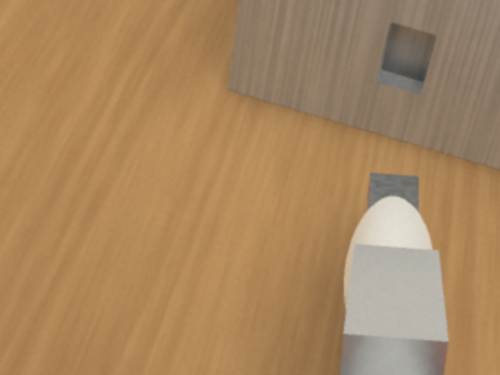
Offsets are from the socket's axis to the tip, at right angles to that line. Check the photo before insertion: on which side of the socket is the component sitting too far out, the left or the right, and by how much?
The right, 5.7 mm

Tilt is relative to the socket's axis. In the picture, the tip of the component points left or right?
left

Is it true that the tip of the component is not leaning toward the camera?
Yes

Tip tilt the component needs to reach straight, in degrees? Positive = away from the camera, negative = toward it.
-8°

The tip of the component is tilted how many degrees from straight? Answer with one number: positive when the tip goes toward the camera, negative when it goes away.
-8°

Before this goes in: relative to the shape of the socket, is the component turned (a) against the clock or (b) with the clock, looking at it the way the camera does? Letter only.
a

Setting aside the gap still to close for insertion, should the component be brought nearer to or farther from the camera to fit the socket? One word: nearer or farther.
nearer
